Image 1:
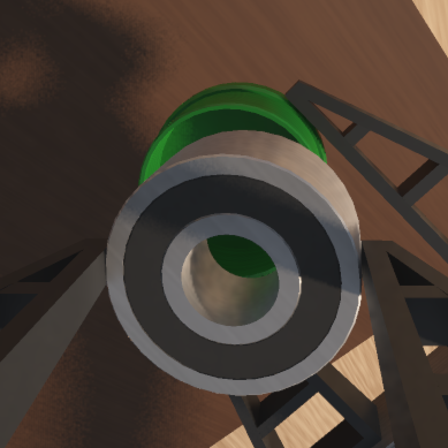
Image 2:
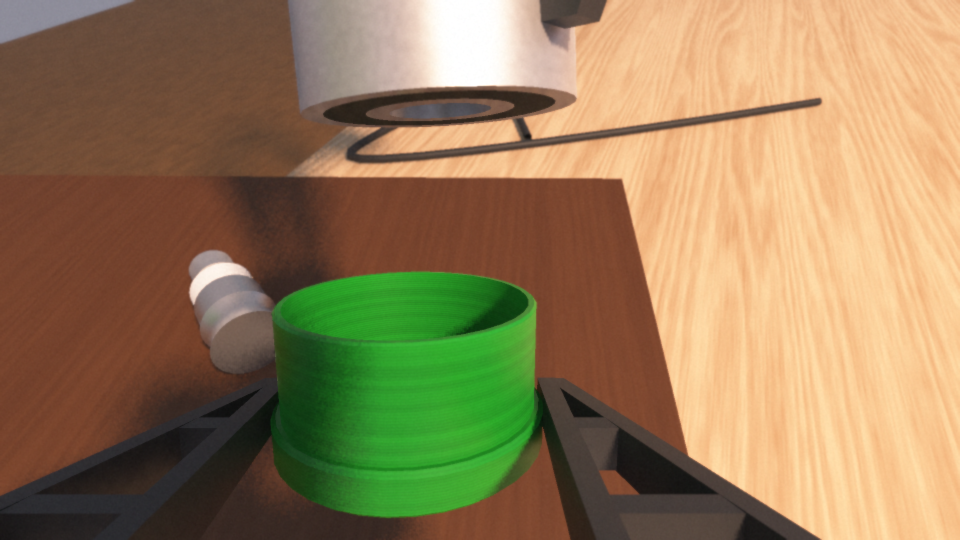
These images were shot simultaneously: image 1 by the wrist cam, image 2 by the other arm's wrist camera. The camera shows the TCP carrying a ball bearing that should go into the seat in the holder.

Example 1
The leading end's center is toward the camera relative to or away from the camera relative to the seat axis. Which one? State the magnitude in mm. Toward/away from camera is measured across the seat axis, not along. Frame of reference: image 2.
Toward, 4 mm

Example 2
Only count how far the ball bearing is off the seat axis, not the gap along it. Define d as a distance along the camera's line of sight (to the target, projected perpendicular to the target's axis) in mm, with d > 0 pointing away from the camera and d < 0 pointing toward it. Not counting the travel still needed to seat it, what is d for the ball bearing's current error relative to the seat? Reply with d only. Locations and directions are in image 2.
-4

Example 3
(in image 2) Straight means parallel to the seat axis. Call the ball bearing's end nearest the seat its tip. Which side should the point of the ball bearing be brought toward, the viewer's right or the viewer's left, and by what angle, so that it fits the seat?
The viewer's left, 3°

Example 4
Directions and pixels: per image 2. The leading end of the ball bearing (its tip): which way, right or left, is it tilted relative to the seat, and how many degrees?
Right, 3°

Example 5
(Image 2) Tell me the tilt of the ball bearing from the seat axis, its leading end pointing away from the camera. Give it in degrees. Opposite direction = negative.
-3

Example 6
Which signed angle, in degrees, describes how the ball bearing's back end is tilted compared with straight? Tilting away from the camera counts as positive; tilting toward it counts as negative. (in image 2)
+3°

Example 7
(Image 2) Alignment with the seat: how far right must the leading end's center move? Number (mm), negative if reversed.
-6

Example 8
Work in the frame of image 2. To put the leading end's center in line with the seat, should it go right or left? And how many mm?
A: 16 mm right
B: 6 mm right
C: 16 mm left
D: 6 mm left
D

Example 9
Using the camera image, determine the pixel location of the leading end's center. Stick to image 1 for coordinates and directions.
x=248, y=239

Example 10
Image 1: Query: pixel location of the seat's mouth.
x=230, y=195

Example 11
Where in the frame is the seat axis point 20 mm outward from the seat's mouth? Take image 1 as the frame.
x=218, y=228

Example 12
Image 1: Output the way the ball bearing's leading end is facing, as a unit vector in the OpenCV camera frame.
[0.12, -0.22, 0.97]

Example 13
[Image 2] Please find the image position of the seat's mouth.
x=407, y=298

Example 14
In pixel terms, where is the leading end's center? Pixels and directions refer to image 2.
x=440, y=111

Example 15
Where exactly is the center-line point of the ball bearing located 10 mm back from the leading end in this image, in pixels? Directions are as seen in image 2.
x=435, y=38

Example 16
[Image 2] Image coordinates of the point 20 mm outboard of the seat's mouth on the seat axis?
x=404, y=174

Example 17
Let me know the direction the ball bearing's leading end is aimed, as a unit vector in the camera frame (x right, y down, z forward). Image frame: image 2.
[0.06, 0.99, 0.16]

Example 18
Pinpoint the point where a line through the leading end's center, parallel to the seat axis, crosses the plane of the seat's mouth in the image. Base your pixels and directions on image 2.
x=443, y=304

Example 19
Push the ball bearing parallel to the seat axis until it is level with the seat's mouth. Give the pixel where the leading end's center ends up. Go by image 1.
x=259, y=188
